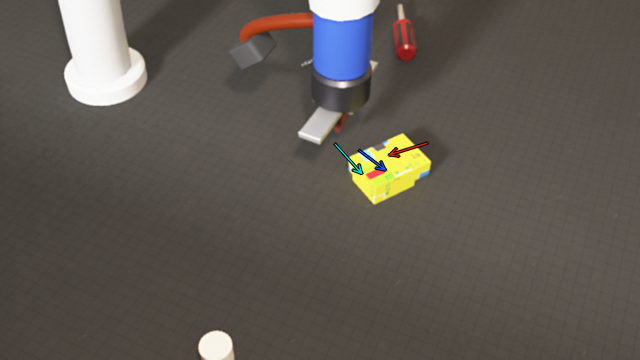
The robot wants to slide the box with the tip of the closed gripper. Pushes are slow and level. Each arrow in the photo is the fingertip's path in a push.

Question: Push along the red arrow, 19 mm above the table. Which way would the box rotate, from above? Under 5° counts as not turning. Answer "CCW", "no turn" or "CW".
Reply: CCW
